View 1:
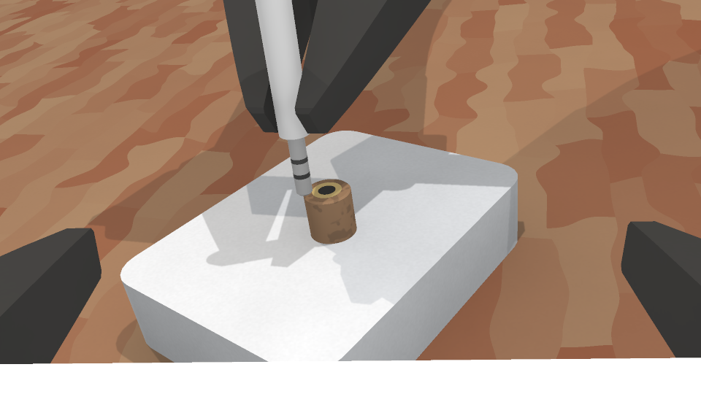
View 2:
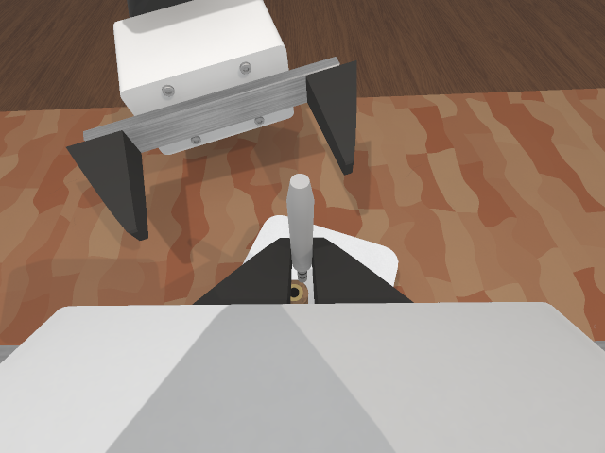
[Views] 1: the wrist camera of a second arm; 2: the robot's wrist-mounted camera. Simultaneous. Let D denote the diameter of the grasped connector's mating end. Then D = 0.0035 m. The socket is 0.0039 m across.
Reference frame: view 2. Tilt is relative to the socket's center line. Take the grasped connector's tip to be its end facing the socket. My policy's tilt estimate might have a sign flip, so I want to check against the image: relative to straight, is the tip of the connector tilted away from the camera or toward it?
The tip is tilted away from the camera.

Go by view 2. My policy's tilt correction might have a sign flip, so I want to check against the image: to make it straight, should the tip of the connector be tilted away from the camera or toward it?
The tip should be tilted toward the camera.

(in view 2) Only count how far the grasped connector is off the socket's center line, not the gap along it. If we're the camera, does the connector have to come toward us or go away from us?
toward us

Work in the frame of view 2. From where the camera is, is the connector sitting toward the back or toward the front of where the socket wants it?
back

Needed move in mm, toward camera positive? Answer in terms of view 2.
4.5 mm

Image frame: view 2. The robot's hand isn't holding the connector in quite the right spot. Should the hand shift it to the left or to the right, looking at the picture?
It should shift it to the left.

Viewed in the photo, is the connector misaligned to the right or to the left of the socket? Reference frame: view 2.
Right
